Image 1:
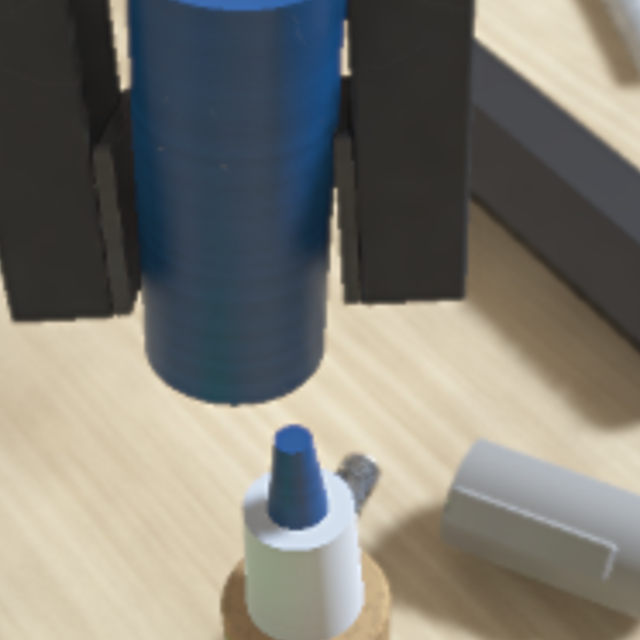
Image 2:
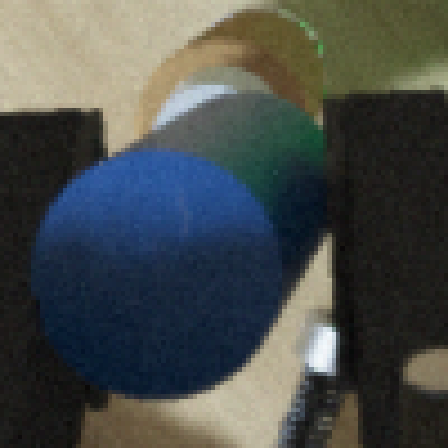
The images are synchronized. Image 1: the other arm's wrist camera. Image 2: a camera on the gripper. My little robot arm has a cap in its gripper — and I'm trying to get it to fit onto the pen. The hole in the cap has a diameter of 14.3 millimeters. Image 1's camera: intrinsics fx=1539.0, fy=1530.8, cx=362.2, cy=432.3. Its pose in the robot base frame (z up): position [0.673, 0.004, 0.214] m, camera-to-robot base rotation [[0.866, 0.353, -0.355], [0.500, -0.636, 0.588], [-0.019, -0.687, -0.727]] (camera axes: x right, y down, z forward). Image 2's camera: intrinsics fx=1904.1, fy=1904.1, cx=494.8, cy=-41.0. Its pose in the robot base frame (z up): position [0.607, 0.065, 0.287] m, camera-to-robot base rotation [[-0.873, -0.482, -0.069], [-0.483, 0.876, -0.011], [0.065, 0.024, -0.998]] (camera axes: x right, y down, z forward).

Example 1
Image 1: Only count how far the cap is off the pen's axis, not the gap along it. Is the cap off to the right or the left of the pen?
It's off to the left.
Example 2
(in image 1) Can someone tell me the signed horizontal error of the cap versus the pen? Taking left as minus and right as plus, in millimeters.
-4.9 mm
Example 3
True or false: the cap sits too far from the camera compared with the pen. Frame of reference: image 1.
True
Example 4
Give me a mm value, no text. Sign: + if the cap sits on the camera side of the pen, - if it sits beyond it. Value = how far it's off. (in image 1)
-1.8
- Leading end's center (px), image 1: (234, 344)
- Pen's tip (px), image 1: (292, 438)
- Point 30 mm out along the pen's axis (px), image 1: (275, 208)
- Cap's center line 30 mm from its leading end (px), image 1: (235, 84)
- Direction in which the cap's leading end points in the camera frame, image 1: [-0.06, 0.69, 0.72]
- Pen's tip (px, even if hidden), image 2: (201, 156)
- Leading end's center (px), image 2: (246, 186)
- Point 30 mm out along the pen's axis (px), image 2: (169, 202)
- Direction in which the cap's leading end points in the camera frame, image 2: [0.02, -0.03, 1.00]
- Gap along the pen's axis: 1.22 cm
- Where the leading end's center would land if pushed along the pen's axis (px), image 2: (254, 168)
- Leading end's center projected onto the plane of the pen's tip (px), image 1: (244, 430)
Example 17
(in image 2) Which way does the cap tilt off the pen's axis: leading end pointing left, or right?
Right
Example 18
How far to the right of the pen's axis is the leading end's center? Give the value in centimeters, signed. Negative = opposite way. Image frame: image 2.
0.51
